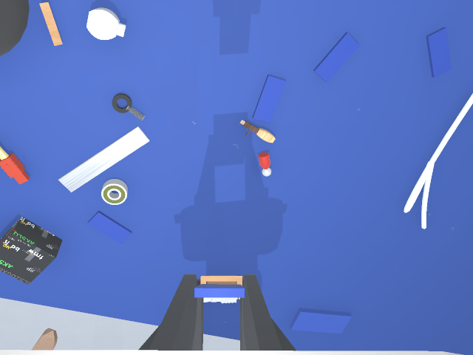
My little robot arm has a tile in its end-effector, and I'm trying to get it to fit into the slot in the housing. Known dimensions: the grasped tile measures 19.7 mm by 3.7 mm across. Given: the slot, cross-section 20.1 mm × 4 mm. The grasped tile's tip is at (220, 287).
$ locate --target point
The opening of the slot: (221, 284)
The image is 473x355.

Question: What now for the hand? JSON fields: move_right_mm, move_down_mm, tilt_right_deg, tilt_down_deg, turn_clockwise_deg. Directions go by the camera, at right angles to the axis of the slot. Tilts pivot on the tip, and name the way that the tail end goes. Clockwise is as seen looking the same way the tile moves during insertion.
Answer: {"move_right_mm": 0.0, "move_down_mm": 0.0, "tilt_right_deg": 0, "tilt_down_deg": 0, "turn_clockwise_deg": 0}
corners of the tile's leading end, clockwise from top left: (201, 284), (240, 284), (240, 291), (201, 291)
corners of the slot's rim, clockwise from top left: (206, 281), (236, 281), (237, 287), (206, 287)
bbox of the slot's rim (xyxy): [206, 281, 237, 287]
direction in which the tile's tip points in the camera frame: [-0.01, 0.24, 0.97]
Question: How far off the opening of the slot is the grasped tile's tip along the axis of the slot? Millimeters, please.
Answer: Hard to tell from nearly end-on: roughly 51 to 76 mm. A look from the side would settle it.
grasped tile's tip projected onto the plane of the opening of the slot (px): (221, 284)
